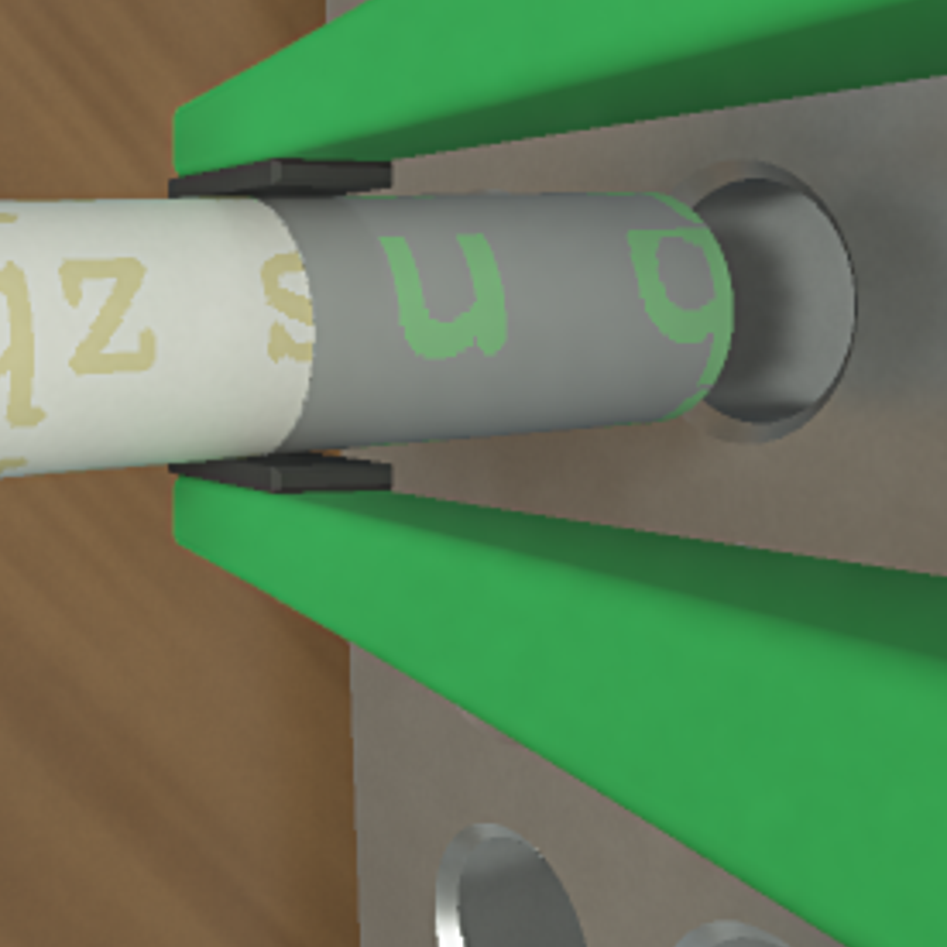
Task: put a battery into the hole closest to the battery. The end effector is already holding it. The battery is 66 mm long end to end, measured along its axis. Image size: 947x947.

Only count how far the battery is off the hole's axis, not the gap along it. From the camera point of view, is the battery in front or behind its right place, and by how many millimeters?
In front, 2 mm
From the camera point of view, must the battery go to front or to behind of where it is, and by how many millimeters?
To behind, 2 mm
